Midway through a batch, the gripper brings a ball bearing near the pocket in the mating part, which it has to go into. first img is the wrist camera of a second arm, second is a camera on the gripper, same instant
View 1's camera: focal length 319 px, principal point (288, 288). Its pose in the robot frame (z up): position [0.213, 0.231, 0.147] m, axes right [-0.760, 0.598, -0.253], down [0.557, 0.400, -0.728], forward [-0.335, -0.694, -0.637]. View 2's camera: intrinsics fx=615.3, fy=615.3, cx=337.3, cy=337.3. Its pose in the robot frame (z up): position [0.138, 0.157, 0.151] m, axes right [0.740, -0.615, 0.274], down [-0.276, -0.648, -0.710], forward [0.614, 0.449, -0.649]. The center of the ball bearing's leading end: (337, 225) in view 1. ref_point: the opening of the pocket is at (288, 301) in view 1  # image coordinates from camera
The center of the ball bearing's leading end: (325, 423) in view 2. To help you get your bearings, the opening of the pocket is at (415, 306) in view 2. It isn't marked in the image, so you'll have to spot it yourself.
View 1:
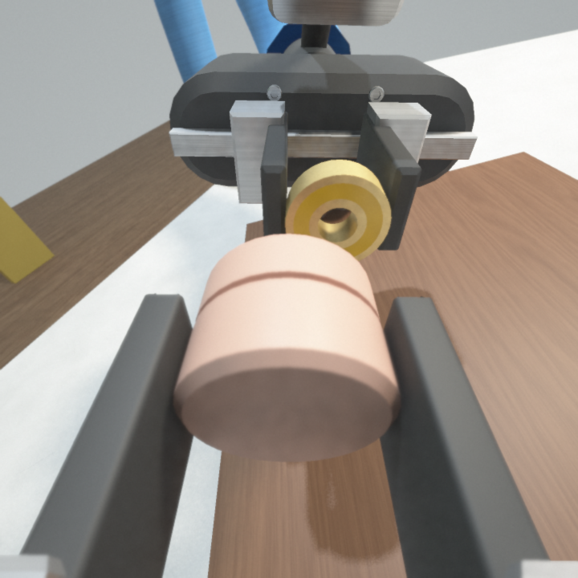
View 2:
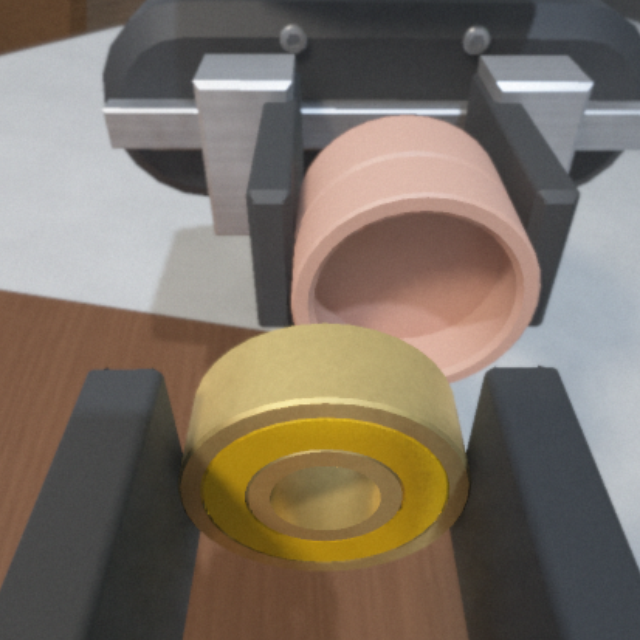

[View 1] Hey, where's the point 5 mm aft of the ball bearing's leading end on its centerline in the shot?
(335, 215)
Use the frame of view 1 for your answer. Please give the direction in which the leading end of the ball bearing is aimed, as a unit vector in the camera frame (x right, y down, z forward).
[-0.01, 0.68, -0.73]
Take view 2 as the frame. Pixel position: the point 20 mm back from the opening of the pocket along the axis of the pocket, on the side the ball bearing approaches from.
(437, 427)
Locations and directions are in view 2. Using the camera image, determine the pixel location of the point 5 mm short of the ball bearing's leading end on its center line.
(325, 465)
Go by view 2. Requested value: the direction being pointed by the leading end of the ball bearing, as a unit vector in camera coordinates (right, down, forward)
[-0.02, -0.66, 0.75]
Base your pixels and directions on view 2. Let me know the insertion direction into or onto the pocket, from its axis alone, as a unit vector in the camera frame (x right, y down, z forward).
[-0.02, -0.66, 0.75]
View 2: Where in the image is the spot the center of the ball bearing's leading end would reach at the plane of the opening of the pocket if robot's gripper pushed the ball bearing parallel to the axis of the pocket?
(324, 284)
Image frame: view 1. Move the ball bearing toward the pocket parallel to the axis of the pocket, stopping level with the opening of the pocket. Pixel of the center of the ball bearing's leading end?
(350, 289)
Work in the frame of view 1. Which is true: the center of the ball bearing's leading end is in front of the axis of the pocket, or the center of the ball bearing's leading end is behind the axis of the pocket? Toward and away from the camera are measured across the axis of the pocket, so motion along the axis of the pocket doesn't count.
in front
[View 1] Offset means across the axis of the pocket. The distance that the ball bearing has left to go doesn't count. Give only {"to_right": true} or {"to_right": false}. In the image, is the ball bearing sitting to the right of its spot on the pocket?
{"to_right": true}
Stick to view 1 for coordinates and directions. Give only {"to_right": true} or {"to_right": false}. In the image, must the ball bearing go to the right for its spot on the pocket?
{"to_right": false}
